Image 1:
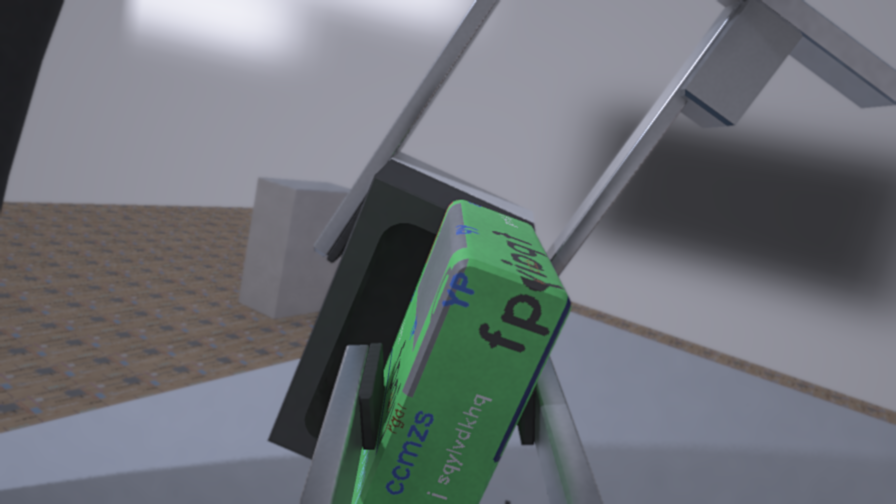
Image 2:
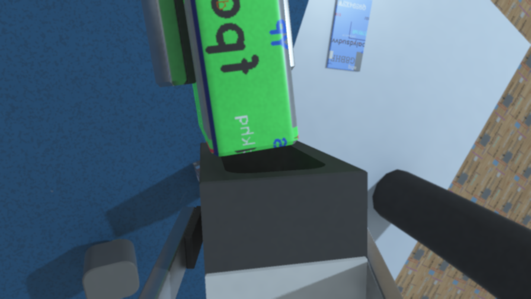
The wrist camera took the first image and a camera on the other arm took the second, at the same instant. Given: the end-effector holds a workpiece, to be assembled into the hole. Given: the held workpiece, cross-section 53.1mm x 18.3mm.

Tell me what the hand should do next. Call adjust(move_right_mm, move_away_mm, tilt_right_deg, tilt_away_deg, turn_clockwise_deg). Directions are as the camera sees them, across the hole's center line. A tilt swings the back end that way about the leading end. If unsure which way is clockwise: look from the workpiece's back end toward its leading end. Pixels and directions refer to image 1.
adjust(-9.9, 13.9, -6, 2, 3)
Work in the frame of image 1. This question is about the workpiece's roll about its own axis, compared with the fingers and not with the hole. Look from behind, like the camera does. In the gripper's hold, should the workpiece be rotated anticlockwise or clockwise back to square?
It should be rotated anticlockwise by 22 degrees.
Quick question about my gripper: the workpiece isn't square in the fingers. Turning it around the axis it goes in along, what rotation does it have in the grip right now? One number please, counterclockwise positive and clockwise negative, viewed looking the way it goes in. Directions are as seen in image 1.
-22°
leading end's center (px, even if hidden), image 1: (447, 327)
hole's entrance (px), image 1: (391, 352)
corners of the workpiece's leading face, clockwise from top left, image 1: (454, 200), (533, 229), (441, 439), (369, 417)
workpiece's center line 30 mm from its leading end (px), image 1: (450, 405)
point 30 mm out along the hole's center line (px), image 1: (362, 429)
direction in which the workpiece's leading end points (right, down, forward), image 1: [-0.01, -0.31, 0.95]
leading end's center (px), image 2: (238, 133)
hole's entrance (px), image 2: (260, 152)
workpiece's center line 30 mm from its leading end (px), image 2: (221, 14)
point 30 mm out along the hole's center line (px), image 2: (257, 53)
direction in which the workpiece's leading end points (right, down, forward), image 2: [0.12, 0.97, 0.20]
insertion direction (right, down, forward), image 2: [0.04, 0.99, 0.14]
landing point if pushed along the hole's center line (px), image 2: (239, 162)
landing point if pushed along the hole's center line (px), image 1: (451, 312)
